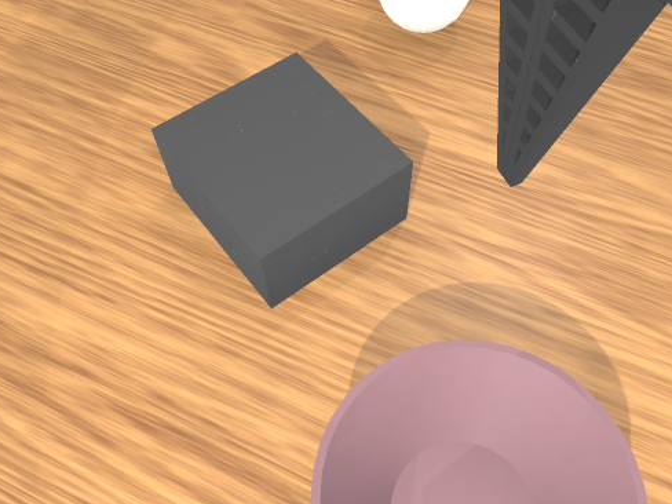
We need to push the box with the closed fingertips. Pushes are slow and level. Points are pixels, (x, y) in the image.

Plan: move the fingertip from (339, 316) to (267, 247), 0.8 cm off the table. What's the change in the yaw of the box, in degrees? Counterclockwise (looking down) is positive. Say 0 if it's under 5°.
-22
